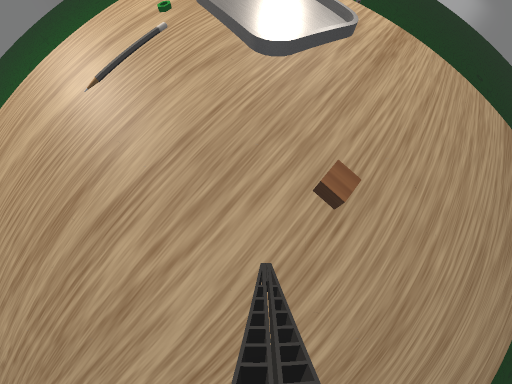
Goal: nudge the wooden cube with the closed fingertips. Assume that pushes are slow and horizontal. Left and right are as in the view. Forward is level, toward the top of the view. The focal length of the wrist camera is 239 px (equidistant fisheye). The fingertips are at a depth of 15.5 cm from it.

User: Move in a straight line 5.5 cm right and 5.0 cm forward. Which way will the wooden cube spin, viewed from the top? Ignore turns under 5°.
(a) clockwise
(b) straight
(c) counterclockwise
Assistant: c

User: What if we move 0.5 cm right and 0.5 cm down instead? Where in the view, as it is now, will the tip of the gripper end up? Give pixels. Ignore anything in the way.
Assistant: (272, 268)

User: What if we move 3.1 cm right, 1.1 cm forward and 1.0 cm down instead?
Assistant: (307, 251)

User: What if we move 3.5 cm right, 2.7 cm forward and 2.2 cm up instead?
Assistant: (324, 222)

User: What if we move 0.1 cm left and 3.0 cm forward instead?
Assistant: (263, 225)
